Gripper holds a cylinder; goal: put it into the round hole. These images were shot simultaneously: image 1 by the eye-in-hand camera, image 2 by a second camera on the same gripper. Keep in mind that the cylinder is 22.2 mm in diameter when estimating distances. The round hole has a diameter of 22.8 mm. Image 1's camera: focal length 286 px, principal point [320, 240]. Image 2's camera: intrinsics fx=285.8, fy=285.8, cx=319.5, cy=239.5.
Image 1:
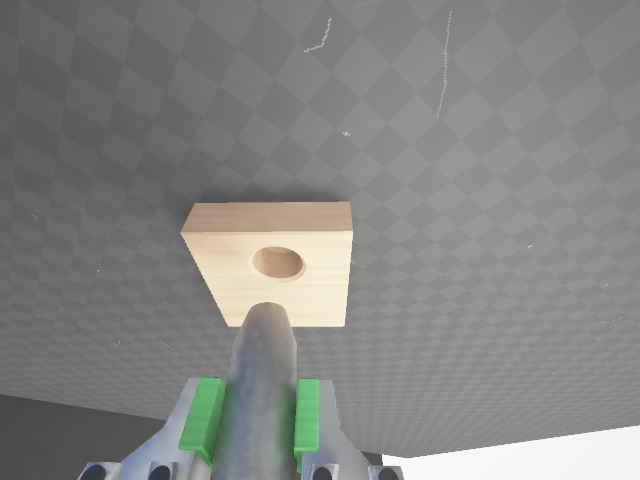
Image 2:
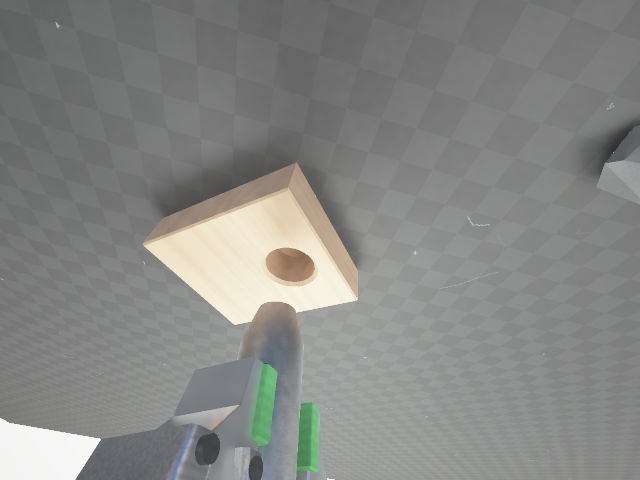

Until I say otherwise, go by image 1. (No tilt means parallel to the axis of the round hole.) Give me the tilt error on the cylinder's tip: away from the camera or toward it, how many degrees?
Away from the camera, 4.1°

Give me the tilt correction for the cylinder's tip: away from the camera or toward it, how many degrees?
Toward the camera, 4.1°
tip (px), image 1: [267, 313]
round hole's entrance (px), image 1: [277, 266]
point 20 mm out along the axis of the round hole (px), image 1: [271, 305]
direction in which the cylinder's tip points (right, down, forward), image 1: [-0.06, -0.67, 0.74]
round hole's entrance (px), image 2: [289, 268]
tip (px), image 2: [277, 311]
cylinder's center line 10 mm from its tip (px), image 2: [274, 336]
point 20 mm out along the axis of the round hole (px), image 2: [280, 305]
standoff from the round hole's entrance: 23.8 mm
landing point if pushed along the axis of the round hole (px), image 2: [288, 266]
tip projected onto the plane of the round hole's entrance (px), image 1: [274, 265]
